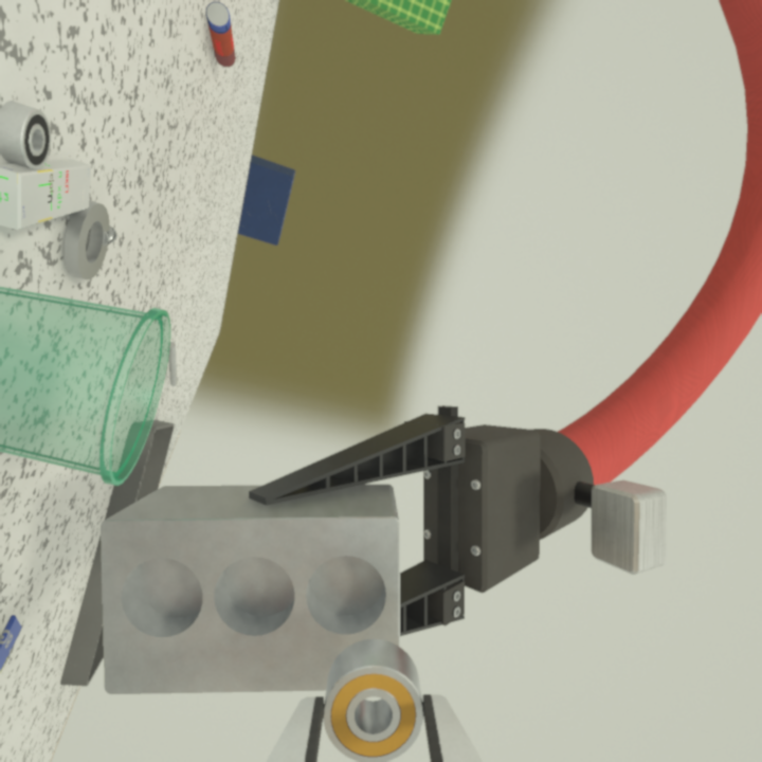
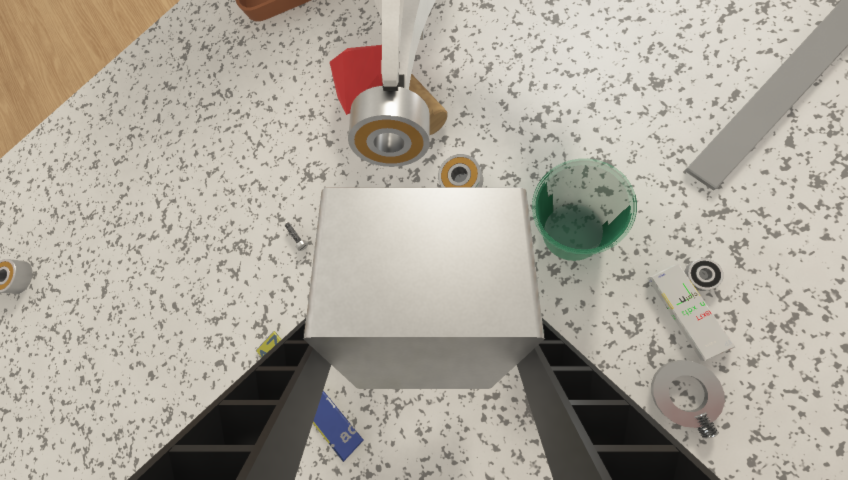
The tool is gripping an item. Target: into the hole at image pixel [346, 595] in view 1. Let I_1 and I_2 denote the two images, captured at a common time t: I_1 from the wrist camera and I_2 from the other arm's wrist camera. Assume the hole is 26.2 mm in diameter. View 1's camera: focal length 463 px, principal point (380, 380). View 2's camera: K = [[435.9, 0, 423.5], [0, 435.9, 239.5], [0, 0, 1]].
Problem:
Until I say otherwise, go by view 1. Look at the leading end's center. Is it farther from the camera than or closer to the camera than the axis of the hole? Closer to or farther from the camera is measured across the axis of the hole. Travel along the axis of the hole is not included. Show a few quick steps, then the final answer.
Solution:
View 1: leading end at (373, 683), hole at (346, 595)
View 2: leading end at (389, 143), hole at (434, 217)
Let g be the gap along the axis, d the offset away from view 1's camera, and s the offset to the right in view 1
s ≈ 9.5 mm
In view 1 it looks 21.7 mm out along the axis: 0.45 g + 0.89 d - 0.06 s = 21.7
In view 2 it looks 23.6 mm out along the axis: 0.88 g - 0.01 d + 0.48 s = 23.6
Solving: g = 21.8 mm, d = 14.0 mm
=> farther
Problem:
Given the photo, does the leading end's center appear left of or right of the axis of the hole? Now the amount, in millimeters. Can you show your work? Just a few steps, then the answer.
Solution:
Leading end at (373, 683), hole at (346, 595)
Gap along the axis ≈ 21.9 mm
Pushed straight in, it lands at (373, 637)
Its miss has a component of 29.0 px right
Scale that way ≈ 3.06 px/mm
Offset = 29.0 / 3.06 = 9.5 mm
=> 9.5 mm right
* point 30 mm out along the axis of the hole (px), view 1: (339, 652)
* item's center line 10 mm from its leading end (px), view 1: (373, 710)
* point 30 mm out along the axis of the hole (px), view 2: (433, 140)
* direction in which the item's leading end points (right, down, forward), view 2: [0.00, 0.90, -0.43]
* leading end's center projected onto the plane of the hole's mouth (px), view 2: (386, 202)
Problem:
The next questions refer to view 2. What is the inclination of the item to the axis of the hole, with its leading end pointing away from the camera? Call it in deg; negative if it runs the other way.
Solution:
0
